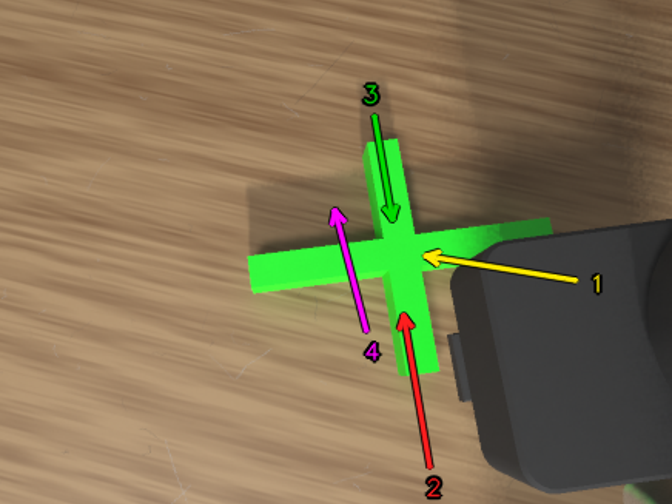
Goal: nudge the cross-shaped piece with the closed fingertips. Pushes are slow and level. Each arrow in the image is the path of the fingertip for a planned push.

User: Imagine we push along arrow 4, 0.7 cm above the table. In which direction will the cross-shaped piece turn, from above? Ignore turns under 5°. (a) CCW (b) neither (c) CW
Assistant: c
